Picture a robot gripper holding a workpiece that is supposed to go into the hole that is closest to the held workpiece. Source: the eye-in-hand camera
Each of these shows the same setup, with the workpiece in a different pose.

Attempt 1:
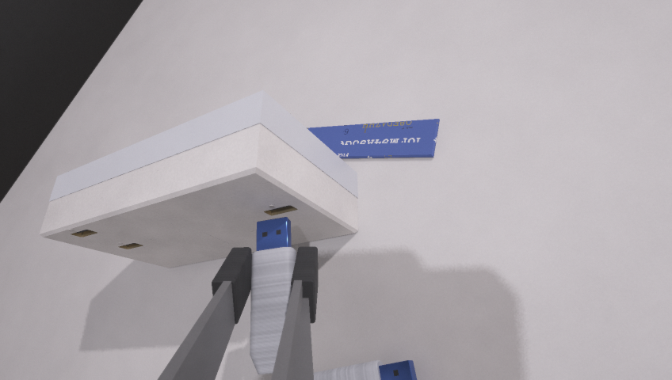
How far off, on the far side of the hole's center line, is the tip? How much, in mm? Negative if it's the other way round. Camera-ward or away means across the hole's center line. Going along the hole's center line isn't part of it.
0.8
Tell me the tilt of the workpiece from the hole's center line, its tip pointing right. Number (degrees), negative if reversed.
-4
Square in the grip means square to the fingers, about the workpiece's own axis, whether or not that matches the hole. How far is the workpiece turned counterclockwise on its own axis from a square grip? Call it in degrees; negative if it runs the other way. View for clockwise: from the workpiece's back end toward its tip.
13
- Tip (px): (273, 221)

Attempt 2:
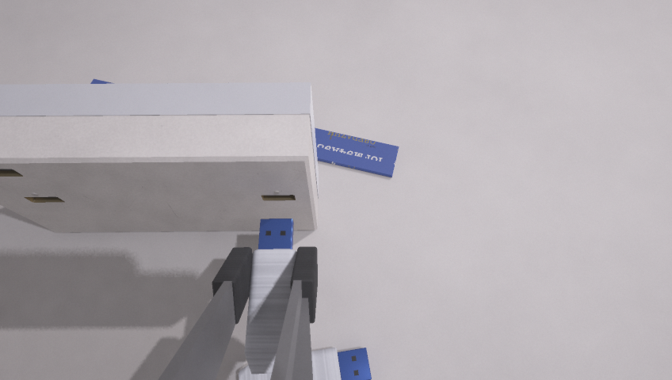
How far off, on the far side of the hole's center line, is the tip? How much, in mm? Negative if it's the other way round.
0.0
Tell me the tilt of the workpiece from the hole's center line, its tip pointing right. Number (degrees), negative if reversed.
0
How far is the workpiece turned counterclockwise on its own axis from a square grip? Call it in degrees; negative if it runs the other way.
0
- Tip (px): (277, 220)

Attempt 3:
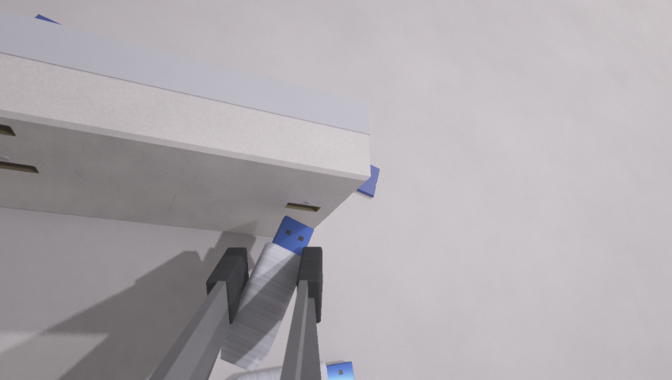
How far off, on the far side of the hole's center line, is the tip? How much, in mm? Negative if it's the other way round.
4.1
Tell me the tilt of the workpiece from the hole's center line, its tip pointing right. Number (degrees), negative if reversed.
20
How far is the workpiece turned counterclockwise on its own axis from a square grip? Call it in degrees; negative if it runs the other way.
-24
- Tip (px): (298, 223)

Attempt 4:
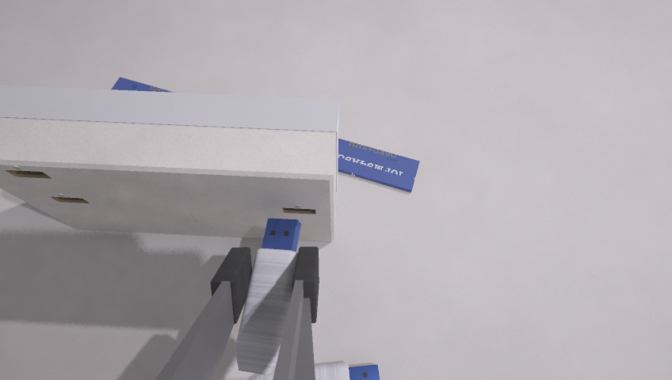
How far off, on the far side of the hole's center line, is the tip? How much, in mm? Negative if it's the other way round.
-2.0
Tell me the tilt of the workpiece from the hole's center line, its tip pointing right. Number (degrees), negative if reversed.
5
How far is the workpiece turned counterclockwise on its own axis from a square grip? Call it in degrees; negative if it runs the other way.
13
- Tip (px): (284, 220)

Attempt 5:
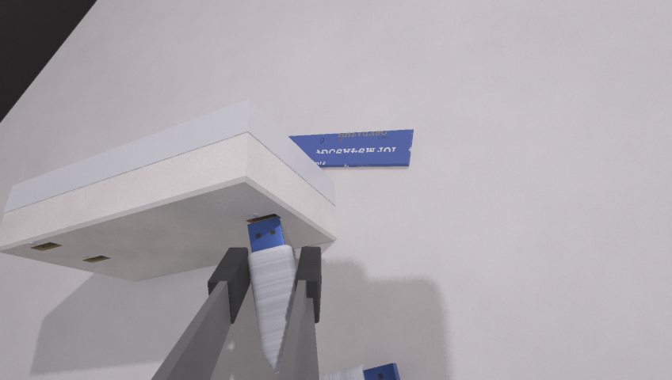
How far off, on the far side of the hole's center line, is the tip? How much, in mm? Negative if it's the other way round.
0.3
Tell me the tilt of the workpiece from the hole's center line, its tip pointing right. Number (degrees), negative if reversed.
-10
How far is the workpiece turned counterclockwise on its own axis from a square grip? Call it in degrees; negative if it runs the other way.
1
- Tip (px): (264, 222)

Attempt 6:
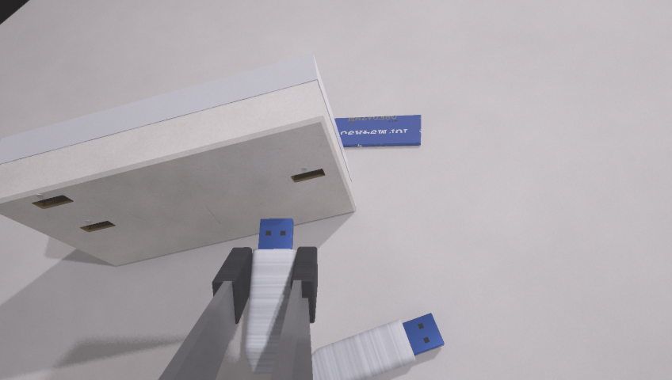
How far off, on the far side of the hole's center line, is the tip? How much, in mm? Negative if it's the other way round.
5.3
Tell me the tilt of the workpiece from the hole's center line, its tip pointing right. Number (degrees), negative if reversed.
8
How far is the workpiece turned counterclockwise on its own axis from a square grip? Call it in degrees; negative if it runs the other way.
0
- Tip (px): (277, 220)
